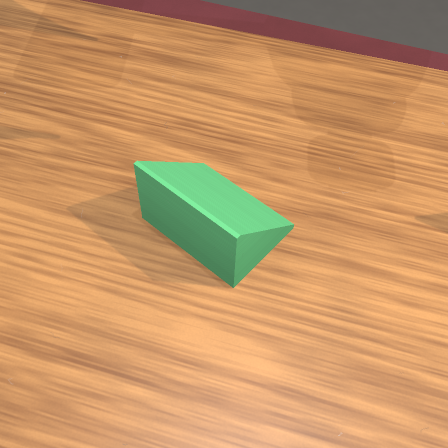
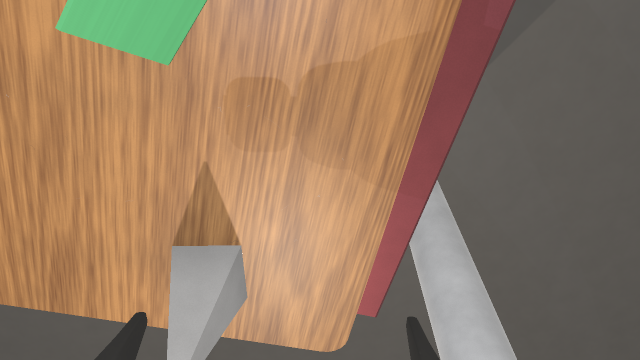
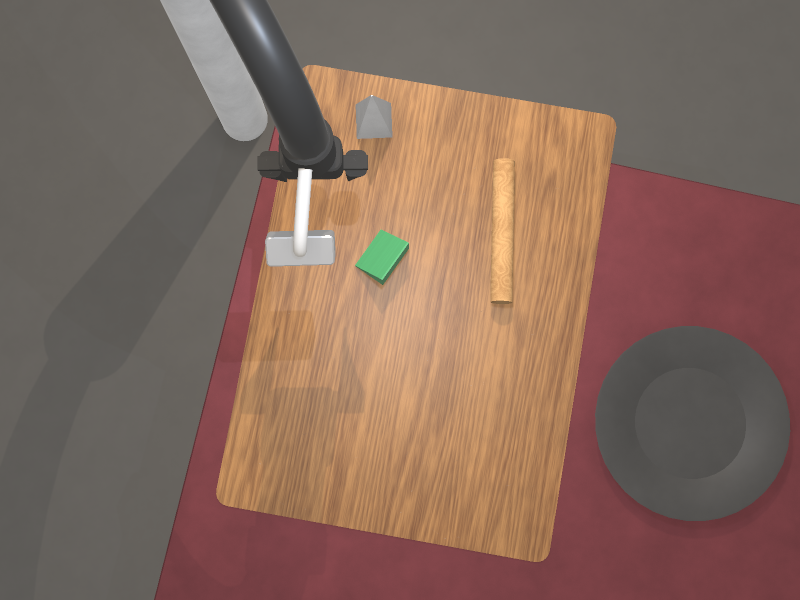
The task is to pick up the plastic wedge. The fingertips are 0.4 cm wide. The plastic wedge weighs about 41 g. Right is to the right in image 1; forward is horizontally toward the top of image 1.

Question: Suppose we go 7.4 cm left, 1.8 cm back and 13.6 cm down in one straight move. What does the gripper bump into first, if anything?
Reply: The plastic wedge
